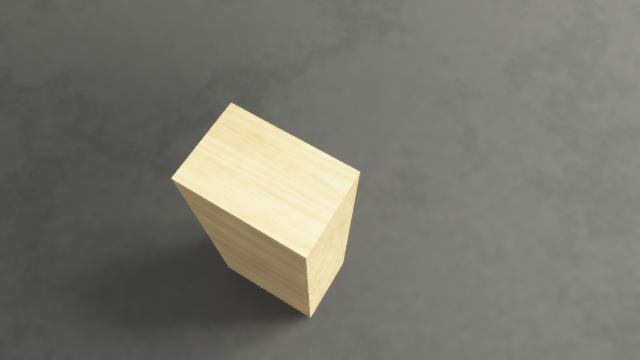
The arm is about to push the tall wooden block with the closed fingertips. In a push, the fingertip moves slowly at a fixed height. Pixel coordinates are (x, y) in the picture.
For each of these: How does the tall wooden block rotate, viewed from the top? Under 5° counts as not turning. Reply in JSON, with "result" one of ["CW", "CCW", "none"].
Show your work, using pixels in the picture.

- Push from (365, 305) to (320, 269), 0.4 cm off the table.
Center of mass: (278, 231)
Looking along the push, its line passes 0.7 cm right of the center of mass.
Pushing on the right turns it counterclockwise.
Answer: {"result": "CCW"}
